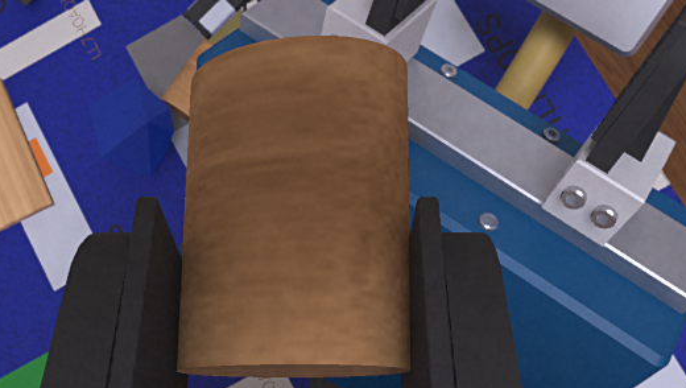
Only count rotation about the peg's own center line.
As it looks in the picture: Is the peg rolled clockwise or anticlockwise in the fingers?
anticlockwise

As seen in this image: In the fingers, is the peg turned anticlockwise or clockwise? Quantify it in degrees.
19° anticlockwise

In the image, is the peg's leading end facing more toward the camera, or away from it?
away
